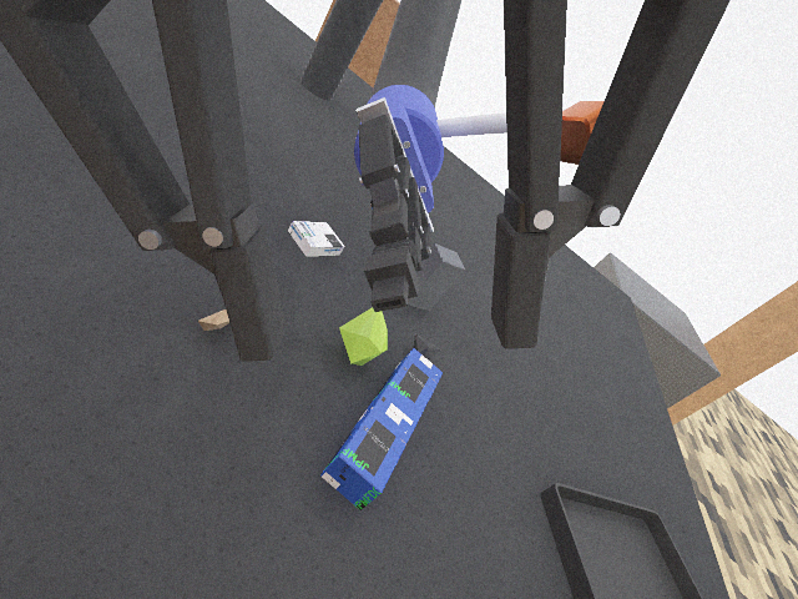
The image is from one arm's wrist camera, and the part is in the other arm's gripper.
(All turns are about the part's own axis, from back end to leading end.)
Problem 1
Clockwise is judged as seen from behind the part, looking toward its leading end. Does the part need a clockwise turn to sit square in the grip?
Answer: yes
